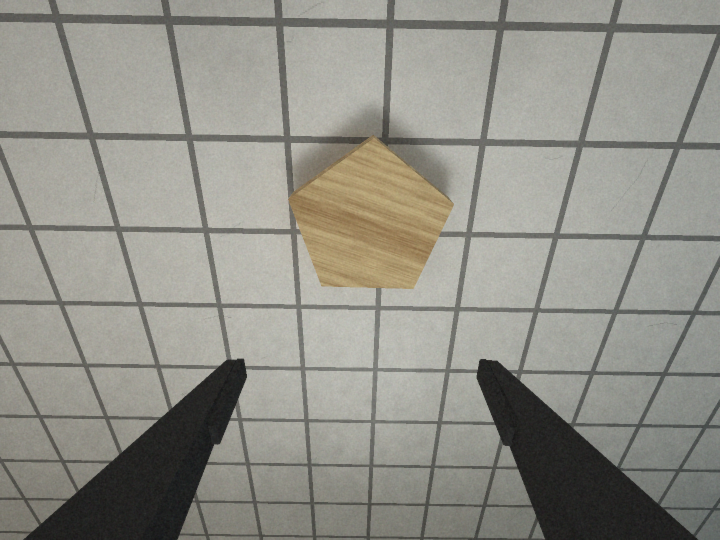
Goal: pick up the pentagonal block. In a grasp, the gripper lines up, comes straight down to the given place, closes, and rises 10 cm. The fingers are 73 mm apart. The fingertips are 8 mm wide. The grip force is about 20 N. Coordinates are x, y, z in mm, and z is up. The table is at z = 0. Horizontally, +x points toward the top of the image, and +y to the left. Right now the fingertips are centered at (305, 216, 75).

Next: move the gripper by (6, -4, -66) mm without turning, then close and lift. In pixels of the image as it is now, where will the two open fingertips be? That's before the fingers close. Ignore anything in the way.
(292, 263) and (447, 263)

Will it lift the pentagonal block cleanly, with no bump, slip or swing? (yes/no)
yes
